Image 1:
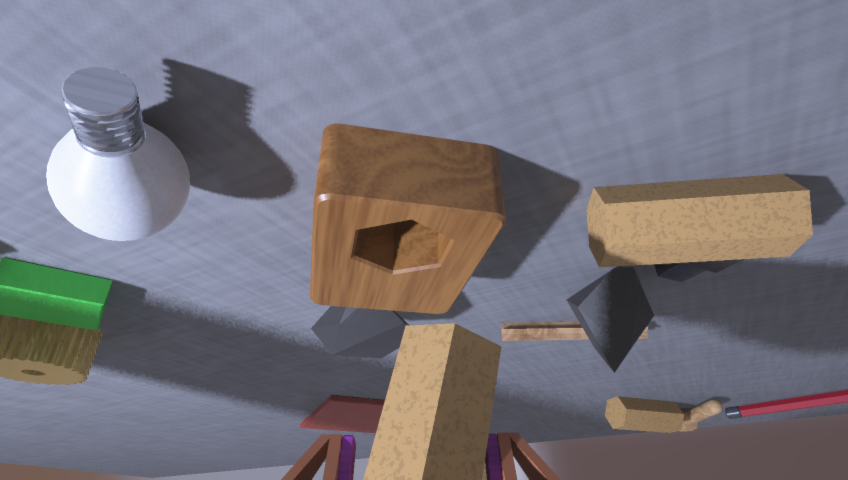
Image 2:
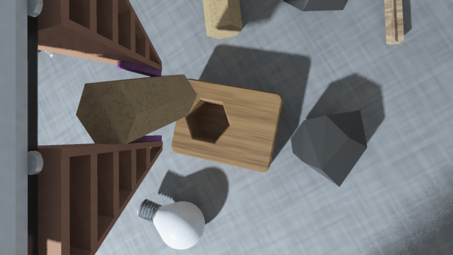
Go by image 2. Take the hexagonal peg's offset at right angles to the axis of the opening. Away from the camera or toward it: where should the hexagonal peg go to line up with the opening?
Toward it
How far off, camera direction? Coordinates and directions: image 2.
10.4 mm too far from the camera.
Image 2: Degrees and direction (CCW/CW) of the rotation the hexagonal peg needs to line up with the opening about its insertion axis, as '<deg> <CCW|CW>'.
12 CW
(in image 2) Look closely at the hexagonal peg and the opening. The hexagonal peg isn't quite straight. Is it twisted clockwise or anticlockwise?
anticlockwise
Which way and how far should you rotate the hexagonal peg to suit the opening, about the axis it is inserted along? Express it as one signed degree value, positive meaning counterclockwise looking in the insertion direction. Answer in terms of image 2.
-12°
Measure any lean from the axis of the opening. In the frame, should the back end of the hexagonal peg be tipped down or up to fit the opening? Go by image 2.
up
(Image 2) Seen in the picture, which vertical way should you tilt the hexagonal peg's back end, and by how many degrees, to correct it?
Up, 14°
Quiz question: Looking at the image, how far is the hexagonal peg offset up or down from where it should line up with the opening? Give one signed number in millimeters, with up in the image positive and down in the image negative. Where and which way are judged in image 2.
+8.6 mm
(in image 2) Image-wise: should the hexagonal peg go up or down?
Down
